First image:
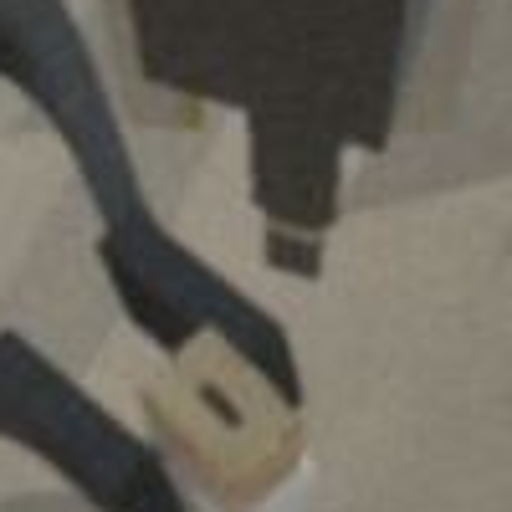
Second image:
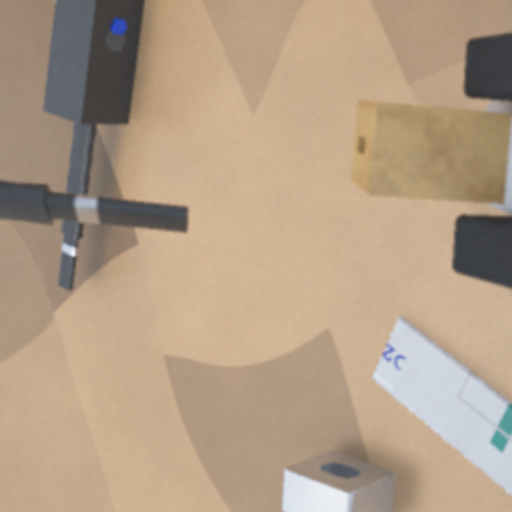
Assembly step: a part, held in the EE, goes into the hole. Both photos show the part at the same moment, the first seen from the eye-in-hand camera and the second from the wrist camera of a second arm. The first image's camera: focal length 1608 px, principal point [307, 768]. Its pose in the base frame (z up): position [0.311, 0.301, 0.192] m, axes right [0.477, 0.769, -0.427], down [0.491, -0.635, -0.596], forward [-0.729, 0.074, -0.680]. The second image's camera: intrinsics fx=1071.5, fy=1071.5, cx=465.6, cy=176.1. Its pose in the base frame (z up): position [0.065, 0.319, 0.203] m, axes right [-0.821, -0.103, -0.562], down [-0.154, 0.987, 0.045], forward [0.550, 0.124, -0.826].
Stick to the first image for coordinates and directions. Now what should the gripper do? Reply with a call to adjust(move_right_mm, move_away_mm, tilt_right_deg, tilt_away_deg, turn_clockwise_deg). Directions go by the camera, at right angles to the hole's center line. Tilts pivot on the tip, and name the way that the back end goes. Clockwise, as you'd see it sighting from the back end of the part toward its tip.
adjust(-8.9, -6.7, 0, 4, 30)

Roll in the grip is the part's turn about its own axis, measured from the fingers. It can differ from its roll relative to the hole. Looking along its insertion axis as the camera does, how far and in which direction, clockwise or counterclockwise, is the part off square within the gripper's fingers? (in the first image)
It's 17° clockwise off square in the fingers.

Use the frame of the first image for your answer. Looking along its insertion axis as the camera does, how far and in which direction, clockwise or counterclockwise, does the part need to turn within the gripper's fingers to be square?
It needs to turn 17° counterclockwise in the fingers.
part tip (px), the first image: [293, 267]
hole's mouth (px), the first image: [219, 404]
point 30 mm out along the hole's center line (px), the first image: [205, 300]
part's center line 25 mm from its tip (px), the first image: [295, 166]
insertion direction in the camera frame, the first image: [-0.01, 0.11, 0.99]
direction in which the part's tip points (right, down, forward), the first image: [-0.02, 0.04, 1.00]
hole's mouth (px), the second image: [361, 145]
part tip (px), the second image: [188, 219]
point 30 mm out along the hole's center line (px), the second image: [118, 125]
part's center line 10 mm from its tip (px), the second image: [105, 211]
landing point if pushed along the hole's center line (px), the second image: [354, 229]
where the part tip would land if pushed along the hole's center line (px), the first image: [293, 343]

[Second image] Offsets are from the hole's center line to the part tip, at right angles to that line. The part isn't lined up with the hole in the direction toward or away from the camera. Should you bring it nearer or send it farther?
Nearer

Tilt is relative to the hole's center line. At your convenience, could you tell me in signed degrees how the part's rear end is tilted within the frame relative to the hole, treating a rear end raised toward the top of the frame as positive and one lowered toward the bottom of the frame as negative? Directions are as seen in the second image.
+3°

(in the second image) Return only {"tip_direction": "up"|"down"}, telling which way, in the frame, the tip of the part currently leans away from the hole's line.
{"tip_direction": "down"}
